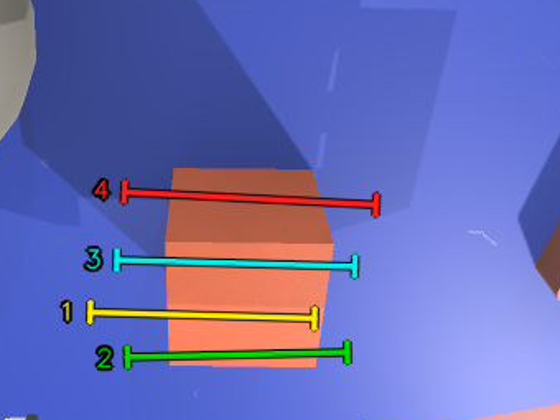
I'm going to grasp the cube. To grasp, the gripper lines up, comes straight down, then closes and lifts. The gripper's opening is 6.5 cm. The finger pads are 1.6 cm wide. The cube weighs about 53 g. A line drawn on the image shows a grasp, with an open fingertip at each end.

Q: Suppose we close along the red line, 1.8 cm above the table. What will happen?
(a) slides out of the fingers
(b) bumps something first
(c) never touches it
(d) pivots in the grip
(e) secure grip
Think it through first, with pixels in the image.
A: Open fingertips: (124, 192) and (376, 204)
Way in: clear.
The fingers overlap it by 2.1 cm from their tips.
Width at the pads: 3.8 cm
Once gripped, the pads press on it head-on.
Weight: about 53 g
Center of mass: (242, 265), 1.8 cm horizontally from the middle of where it's gripped
The pads can hold that.
Answer: e
